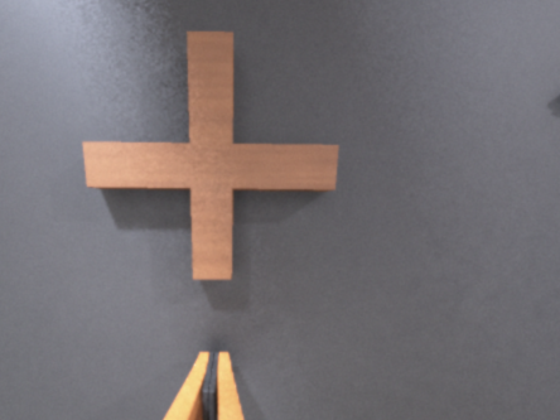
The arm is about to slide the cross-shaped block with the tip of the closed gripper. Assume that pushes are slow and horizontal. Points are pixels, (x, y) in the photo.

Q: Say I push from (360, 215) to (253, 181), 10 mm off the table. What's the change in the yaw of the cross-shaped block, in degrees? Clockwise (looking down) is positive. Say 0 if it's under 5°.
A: -6
